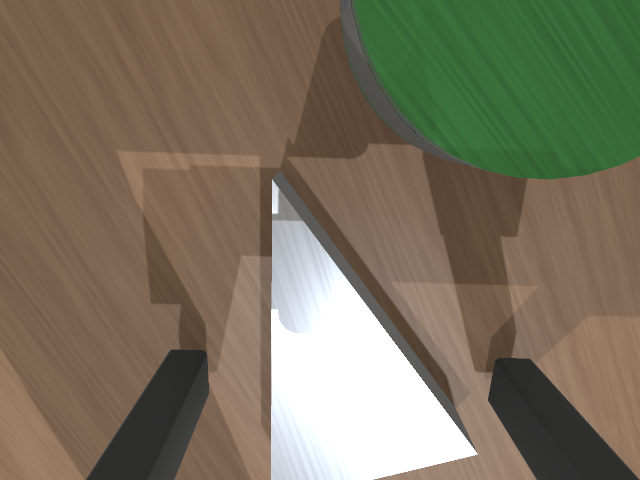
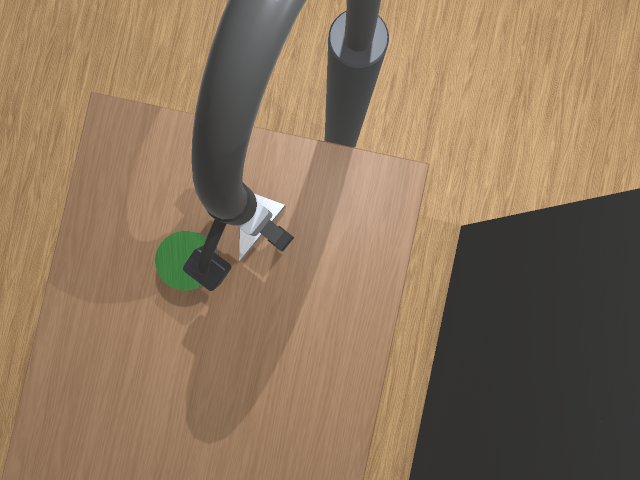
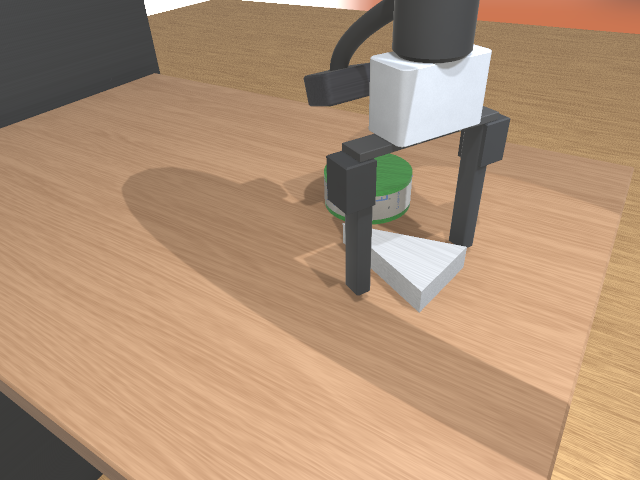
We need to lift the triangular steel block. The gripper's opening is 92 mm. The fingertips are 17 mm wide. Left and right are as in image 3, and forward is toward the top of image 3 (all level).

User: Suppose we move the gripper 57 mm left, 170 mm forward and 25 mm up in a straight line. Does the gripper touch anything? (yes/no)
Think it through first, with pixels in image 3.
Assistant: Path of the gripper's tip: (411, 263) to (334, 147)
Height above the table: 9 mm to 34 mm
After 73 mm, a finger hits the can at (411, 175).
Answer: yes
